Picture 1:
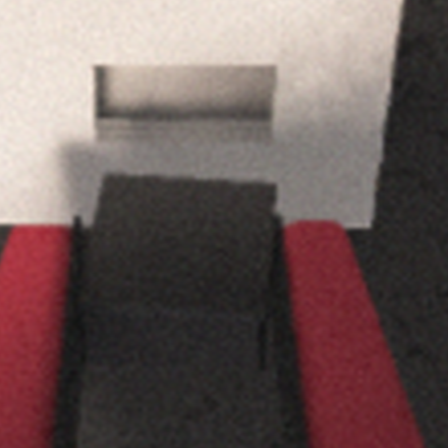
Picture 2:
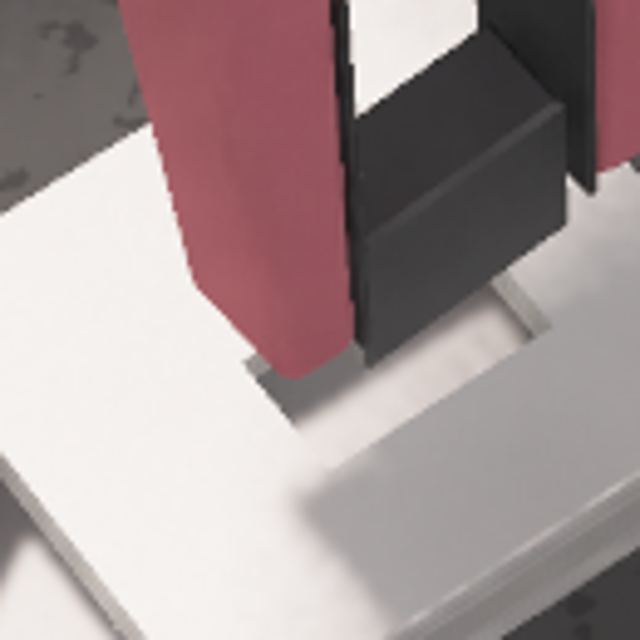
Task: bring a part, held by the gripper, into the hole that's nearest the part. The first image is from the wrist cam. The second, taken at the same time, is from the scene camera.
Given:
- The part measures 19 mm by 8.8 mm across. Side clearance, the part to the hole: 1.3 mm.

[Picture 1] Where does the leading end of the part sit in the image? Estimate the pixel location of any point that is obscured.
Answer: (190, 205)
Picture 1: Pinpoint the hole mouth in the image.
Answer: (184, 104)
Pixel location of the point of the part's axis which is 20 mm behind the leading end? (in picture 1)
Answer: (172, 330)
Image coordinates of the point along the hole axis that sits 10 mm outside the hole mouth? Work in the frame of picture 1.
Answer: (185, 157)
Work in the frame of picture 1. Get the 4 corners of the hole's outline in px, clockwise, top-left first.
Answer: (92, 64), (277, 66), (271, 143), (95, 142)
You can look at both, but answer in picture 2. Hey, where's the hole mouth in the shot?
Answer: (397, 344)
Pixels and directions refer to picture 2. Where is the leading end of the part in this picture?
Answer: (430, 258)
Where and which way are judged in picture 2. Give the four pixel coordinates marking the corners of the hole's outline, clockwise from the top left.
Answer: (240, 362), (464, 219), (554, 326), (328, 471)
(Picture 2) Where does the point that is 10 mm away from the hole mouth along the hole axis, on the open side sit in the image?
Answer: (405, 284)
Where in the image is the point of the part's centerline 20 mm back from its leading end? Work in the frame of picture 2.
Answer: (424, 145)
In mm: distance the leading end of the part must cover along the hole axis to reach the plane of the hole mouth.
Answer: 16.3 mm
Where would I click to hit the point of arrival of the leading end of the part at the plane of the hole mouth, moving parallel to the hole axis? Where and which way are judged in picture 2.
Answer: (417, 357)
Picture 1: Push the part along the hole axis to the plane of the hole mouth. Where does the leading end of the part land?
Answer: (188, 117)
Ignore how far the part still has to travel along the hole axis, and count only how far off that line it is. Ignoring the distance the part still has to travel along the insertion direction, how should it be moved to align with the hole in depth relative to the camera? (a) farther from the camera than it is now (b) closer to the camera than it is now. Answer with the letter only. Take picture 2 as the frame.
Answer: a
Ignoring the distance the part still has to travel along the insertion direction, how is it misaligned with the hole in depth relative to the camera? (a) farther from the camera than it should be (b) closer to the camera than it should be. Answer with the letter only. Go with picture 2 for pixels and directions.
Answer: b
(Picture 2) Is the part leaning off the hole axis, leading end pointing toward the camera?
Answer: No
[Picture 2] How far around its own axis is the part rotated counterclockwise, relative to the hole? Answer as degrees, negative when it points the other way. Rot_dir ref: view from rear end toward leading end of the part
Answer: 1
